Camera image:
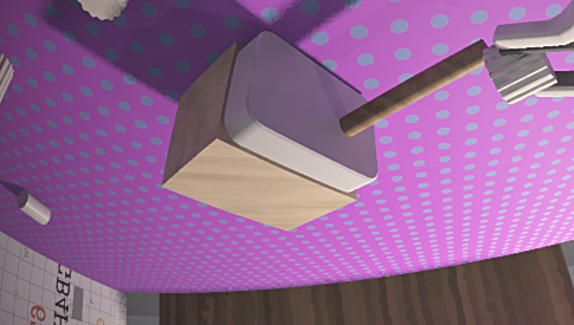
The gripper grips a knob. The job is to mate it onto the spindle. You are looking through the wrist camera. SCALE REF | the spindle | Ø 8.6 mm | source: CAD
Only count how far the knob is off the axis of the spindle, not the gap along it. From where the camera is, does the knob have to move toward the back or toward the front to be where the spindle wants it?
back
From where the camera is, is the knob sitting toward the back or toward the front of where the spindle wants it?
front
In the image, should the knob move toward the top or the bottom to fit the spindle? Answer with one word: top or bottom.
top
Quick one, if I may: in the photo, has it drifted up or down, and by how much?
Down, 10 mm
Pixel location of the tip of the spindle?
[487, 49]
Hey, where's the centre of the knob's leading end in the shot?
[497, 76]
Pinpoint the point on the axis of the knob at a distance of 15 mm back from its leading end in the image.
[537, 56]
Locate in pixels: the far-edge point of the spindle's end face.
[489, 49]
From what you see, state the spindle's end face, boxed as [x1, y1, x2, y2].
[480, 38, 493, 60]
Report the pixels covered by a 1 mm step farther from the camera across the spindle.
0.6
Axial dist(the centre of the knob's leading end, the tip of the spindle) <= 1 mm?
Yes
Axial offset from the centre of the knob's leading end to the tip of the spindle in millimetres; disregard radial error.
0 mm
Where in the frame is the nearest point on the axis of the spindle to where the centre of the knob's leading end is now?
[487, 49]
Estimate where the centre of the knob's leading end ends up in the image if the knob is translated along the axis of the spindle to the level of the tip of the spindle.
[497, 77]
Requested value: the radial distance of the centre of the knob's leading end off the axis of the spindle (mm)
12 mm
